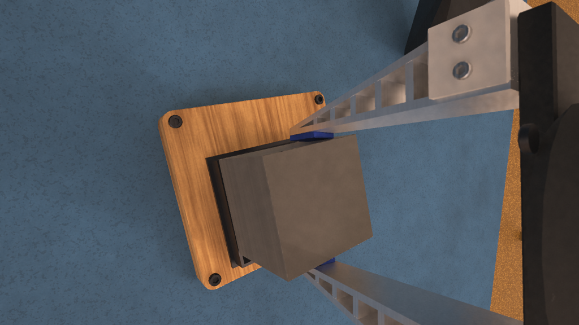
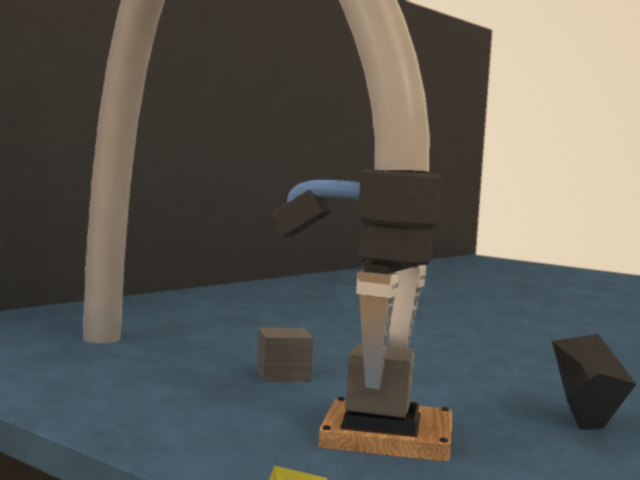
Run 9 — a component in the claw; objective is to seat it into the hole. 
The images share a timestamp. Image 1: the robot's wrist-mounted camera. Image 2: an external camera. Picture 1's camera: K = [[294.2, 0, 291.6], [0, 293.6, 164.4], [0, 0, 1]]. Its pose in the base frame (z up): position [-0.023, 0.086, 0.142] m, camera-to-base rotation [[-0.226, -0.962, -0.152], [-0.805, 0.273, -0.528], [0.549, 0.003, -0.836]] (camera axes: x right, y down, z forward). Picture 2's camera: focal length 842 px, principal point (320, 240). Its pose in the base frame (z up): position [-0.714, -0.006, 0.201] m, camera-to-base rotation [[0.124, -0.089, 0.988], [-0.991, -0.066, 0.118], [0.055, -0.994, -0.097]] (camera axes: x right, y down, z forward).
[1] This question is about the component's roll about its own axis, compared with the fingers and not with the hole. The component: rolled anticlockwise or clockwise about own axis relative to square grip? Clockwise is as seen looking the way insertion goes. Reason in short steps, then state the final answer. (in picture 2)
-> Across its leading end, its midline runs from (349, 402) to (408, 409)
Square in the fingers, that would run from (350, 400) to (406, 411)
So it's rolled about 13° anticlockwise
Answer: anticlockwise

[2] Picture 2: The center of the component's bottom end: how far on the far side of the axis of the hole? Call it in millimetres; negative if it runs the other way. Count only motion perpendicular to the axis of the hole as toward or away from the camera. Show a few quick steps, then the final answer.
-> Picture 2: leading end at (378, 405), hole at (382, 408)
Picture 1: leading end at (270, 194), hole at (277, 199)
Let g be the gap along the axis, d the offset away from picture 2's camera, and s the offset to the right in picture 2
s ≈ -3.5 mm
In picture 2 it looks 2.0 mm out along the axis: 0.96 g + 0.29 d = 2.0
In picture 1 it looks -1.8 mm across the axis (down is positive): -0.86 d - 0.51 s = -1.8
Solving: g = 0.8 mm, d = 4.2 mm
Answer: 4.2

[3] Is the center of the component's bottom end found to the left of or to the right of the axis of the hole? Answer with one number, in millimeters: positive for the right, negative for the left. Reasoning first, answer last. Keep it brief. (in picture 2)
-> Leading end at (378, 405), hole at (382, 408)
Gap along the axis ≈ 0.9 mm
Pushed straight in, it lands at (378, 406)
Its miss has a component of 4.4 px to the left
Scale that way ≈ 1.27 px/mm
Offset = 4.4 / 1.27 = 3.5 mm
Answer: -3.5

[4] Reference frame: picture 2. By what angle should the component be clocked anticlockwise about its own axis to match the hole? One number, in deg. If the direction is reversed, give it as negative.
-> 1

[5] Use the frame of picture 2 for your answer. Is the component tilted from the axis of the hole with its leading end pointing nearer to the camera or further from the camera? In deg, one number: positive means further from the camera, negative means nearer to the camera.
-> -1
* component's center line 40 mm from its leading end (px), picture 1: (319, 200)
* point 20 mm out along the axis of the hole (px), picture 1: (298, 203)
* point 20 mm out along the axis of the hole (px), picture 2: (384, 384)
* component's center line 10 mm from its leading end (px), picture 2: (379, 393)
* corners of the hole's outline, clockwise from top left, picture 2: (356, 397), (414, 403), (411, 421), (348, 414)
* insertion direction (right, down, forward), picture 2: [-0.05, 0.99, 0.10]
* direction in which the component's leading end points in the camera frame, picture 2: [-0.07, 0.99, 0.08]
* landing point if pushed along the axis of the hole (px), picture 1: (270, 194)
